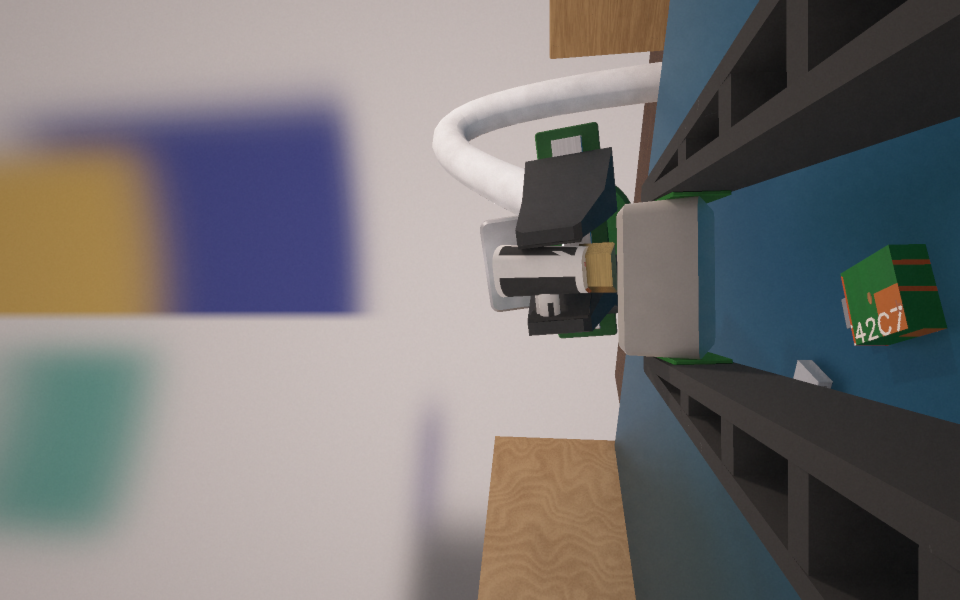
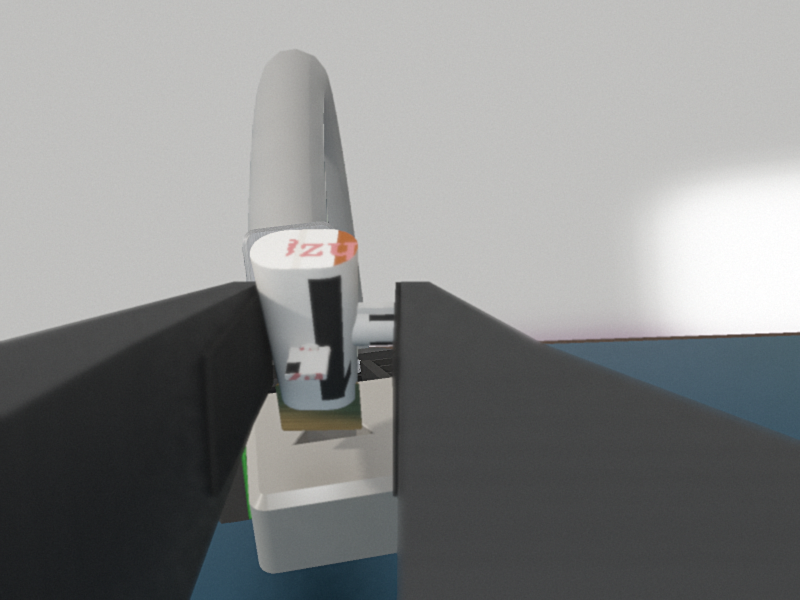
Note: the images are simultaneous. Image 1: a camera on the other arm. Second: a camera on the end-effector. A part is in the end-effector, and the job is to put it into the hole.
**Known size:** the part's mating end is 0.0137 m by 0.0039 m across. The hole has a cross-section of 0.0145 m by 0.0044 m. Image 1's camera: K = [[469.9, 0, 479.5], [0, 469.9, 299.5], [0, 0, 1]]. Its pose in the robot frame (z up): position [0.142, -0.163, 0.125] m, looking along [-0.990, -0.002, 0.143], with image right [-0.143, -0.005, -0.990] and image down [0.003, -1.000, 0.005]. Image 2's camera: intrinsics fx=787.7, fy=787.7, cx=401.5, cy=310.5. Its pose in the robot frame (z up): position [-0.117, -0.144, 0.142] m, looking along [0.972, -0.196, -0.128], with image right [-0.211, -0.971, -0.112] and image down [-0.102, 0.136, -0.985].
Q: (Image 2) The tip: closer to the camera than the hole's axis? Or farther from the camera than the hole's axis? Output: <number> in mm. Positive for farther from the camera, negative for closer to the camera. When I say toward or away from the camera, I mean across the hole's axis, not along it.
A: -5.4
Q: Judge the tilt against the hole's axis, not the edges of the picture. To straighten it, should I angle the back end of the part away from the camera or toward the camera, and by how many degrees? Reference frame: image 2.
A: Away from the camera, 2.8 degrees
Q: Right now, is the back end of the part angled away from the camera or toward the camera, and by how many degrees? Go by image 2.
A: Toward the camera, 2.8 degrees
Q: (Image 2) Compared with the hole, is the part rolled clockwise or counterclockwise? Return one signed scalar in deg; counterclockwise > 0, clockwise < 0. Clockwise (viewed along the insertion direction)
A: -11.7
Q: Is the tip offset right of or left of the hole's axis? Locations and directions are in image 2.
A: Left
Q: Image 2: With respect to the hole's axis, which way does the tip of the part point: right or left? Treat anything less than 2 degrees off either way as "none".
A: none
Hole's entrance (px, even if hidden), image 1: (633, 275)
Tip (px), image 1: (614, 269)
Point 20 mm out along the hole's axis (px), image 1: (557, 278)
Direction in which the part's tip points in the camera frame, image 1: [0.82, 0.02, -0.57]
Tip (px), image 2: (323, 423)
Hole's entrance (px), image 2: (333, 430)
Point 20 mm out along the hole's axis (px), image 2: (325, 337)
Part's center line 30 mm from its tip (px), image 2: (306, 272)
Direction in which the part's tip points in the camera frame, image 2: [0.03, 0.83, 0.55]
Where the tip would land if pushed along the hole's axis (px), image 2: (325, 451)
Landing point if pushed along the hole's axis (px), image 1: (638, 268)
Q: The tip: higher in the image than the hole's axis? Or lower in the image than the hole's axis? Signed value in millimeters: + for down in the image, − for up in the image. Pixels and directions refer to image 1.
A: -1.9
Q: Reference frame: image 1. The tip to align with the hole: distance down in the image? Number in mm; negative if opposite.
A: 1.9
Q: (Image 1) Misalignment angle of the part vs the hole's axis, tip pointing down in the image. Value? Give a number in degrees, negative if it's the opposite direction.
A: 1.0
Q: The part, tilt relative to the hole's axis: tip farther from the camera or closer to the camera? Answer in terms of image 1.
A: Closer
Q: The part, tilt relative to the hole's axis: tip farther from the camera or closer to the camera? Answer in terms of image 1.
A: Closer
